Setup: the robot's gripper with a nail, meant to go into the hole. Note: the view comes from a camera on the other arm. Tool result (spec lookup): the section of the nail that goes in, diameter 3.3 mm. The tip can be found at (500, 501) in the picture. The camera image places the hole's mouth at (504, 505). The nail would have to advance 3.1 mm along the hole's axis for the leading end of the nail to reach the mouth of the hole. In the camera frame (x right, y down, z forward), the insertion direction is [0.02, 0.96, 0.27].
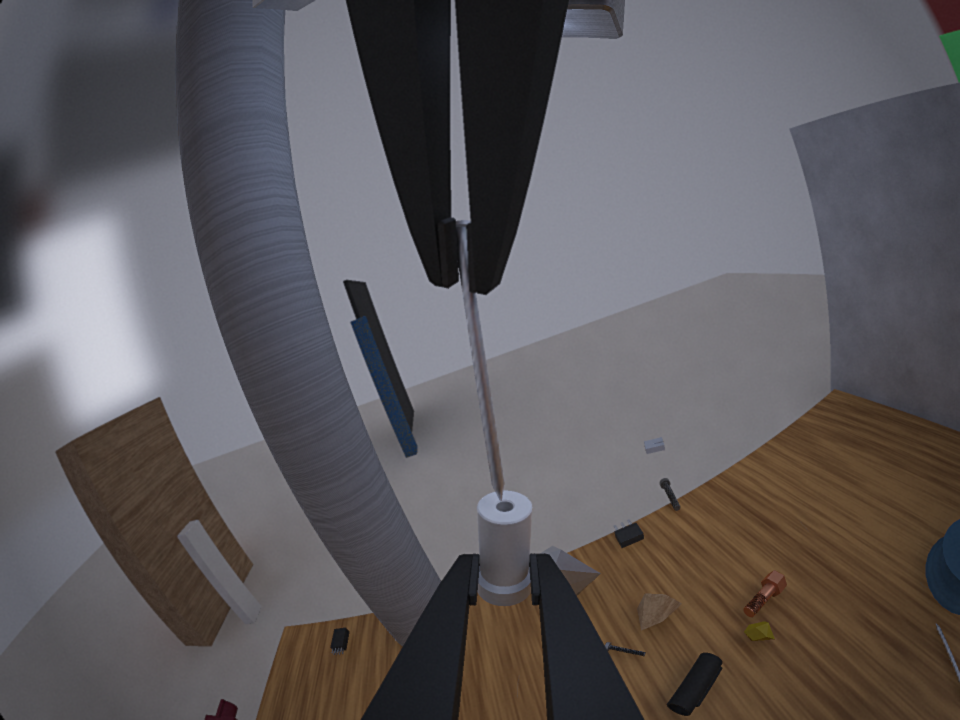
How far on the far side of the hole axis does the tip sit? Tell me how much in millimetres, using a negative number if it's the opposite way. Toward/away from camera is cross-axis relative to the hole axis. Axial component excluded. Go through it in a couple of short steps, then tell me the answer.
Tip at (500, 501), hole at (504, 505)
Gap along the axis ≈ 3.1 mm
Pushed straight in, it lands at (500, 510)
Its miss has a component of 4.6 px towards the camera
Scale that way ≈ 2.28 px/mm
Offset = 4.6 / 2.28 = 2.0 mm
Answer: -2.0

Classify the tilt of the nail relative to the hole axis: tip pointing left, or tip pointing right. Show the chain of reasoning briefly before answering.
Tip at (500, 501)
50 mm back along its center line: (471, 307)
If it were straight, that would be at (498, 305)
The difference has a component of 29.4 px left
At about 4.37 px/mm, that's 29.4 / 4.37 = 6.7 mm
Its tail end leans asin(6.7 / 50) = 8° that way, so its tip points right
Answer: Right

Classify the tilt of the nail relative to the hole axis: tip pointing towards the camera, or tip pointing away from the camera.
Towards

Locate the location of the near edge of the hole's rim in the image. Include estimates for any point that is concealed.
(504, 510)

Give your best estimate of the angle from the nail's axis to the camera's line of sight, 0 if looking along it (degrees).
67°

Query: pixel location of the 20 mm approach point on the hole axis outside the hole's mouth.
(504, 440)

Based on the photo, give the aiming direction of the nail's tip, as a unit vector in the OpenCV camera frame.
[0.15, 0.99, 0.01]
